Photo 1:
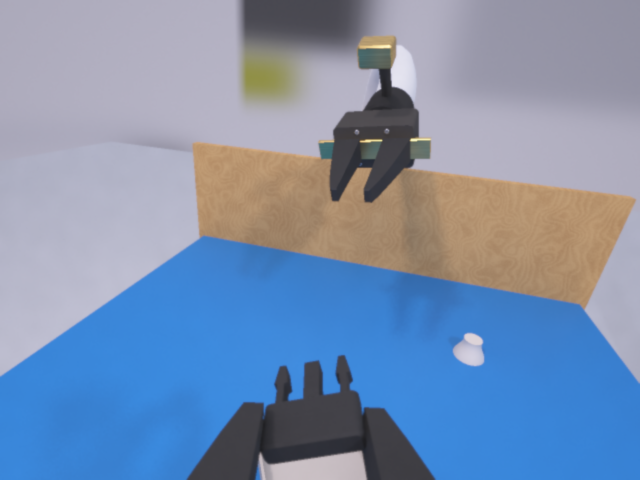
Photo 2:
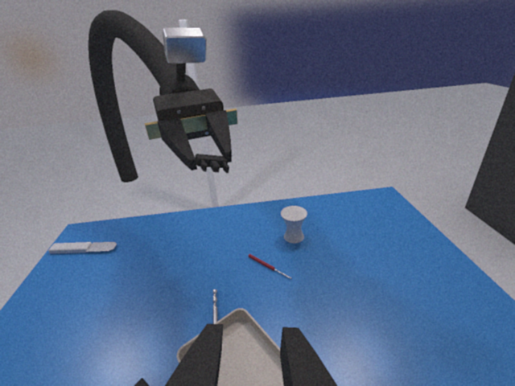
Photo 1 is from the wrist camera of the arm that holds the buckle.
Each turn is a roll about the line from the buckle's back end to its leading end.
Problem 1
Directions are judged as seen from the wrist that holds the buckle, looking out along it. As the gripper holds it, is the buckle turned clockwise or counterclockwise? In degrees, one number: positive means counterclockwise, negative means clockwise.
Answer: 17
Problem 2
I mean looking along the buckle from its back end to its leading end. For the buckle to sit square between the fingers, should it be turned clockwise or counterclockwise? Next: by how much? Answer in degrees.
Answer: clockwise, 17°
